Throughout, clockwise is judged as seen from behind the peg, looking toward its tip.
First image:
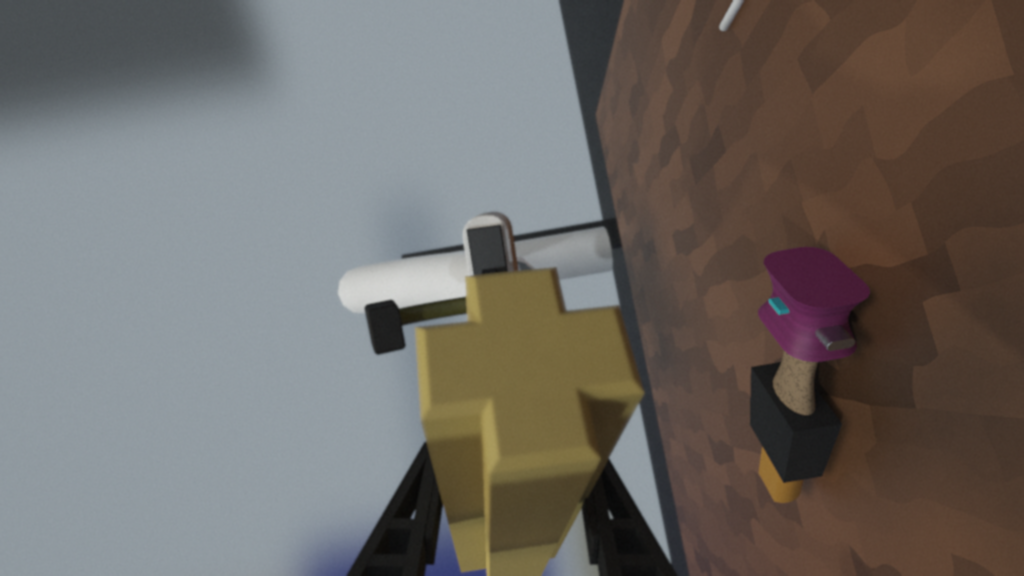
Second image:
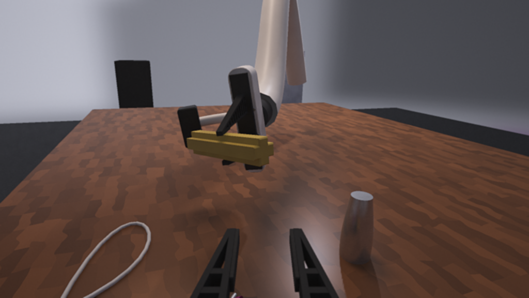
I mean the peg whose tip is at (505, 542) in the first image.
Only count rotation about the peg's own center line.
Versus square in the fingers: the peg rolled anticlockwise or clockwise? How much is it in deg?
anticlockwise, 8 degrees
